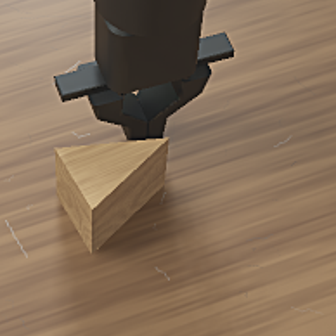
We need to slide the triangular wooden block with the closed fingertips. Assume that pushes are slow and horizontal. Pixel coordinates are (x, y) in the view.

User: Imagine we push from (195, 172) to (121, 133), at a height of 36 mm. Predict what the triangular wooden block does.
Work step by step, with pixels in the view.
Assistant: In the view, it goes mostly left.
The center of mass is at (105, 188). Projected to the push's height, it's at (105, 173).
The push's line passes above the center of mass.
Pushing left, above the center of mass, turns it counterclockwise.
Answer: It slides, and turns counterclockwise by about 60° (seen from above).
